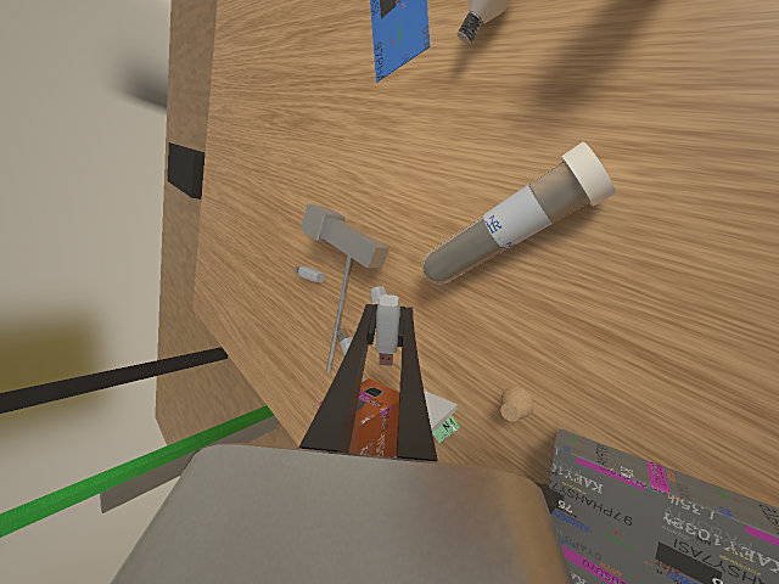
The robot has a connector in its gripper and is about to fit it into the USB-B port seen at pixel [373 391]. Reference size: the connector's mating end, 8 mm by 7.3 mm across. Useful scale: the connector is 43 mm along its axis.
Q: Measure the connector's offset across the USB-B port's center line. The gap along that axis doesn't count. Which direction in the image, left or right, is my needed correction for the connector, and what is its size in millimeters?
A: Left, 5.7 mm
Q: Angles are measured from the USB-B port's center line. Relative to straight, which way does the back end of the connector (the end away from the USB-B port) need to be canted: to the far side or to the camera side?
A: Far side
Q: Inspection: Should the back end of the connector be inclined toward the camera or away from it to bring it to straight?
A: The back end should be inclined 23° away from the camera.
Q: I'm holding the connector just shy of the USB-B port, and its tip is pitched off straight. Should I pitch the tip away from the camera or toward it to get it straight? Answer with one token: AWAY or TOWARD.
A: TOWARD
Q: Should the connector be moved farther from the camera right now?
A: No
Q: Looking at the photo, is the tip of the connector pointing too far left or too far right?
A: It's pointing too far right.
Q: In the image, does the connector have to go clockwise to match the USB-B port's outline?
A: Yes.
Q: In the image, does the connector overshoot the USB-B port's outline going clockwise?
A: No.
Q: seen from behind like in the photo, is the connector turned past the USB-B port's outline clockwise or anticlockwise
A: anticlockwise
